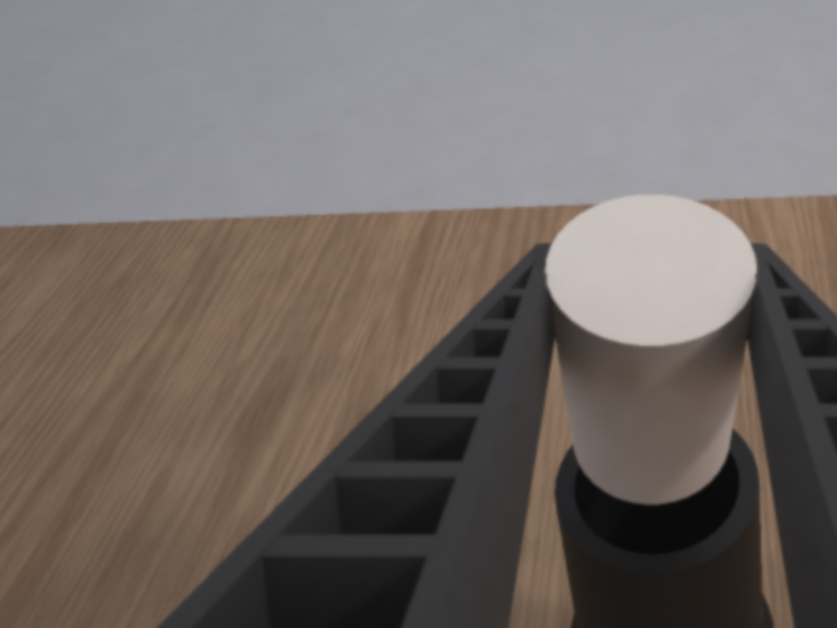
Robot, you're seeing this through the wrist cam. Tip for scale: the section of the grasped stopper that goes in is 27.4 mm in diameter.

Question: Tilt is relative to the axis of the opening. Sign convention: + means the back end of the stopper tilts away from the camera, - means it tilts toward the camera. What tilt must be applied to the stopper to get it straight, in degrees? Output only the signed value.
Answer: +6
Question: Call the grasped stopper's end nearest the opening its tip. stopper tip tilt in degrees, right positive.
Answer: -3
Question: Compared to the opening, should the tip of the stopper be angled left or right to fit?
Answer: Right.
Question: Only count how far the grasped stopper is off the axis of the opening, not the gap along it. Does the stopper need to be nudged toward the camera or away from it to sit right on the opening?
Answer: Away from it
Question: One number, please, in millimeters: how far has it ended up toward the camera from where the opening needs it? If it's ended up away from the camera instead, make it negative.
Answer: +1.8 mm
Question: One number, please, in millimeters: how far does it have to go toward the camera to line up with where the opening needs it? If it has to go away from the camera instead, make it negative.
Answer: -1.8 mm
